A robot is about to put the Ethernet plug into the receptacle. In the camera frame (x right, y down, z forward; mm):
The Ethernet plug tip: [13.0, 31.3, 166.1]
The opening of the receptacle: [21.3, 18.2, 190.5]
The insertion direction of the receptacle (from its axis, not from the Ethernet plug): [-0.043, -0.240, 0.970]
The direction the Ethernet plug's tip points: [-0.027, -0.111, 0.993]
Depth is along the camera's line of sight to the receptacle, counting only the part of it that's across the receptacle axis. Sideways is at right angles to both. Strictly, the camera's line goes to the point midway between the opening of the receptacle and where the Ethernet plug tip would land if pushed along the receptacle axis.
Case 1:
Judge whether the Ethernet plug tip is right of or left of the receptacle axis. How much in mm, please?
11.3 mm left

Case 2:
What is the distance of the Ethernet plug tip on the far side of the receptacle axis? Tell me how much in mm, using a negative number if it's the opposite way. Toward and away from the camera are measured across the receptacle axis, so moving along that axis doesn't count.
3.2

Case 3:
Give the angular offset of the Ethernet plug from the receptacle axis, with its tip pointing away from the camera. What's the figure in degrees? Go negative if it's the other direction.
7
